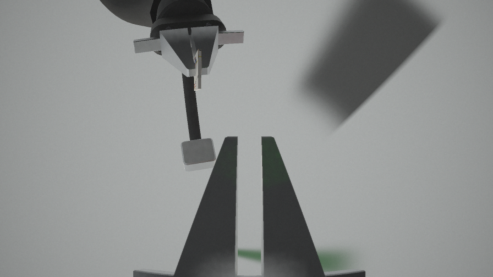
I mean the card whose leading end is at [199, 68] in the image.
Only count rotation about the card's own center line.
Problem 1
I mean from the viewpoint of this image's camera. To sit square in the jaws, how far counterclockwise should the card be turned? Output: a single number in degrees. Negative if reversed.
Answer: 6
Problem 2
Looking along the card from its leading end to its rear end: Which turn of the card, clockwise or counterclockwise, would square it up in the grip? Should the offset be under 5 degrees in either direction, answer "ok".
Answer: Counterclockwise
